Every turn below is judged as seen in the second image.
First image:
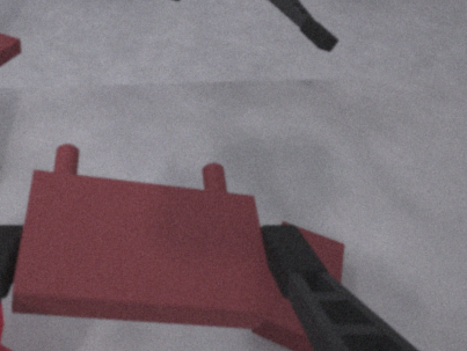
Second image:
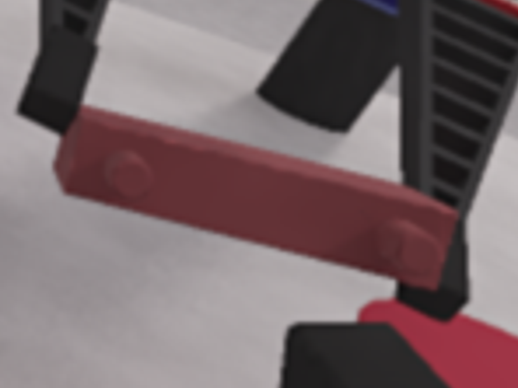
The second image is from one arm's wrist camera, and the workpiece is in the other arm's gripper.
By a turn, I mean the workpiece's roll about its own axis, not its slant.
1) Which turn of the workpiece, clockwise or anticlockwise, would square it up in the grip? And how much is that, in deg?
12° clockwise
